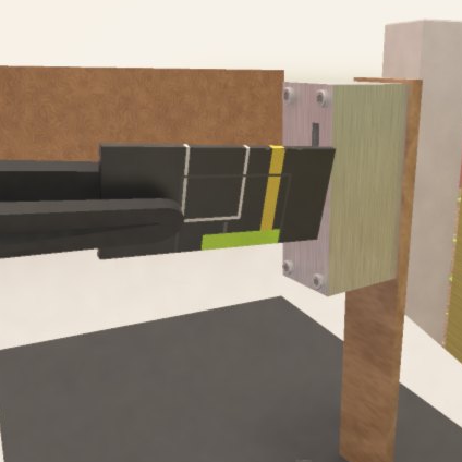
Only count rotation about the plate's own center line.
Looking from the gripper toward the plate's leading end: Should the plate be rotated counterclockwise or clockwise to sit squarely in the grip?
Clockwise
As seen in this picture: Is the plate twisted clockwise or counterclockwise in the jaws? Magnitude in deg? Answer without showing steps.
27 degrees counterclockwise
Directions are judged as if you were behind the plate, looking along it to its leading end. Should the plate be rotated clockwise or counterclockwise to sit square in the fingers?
Clockwise
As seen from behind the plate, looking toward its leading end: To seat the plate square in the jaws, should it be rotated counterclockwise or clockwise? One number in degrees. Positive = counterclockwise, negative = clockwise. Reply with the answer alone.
-27
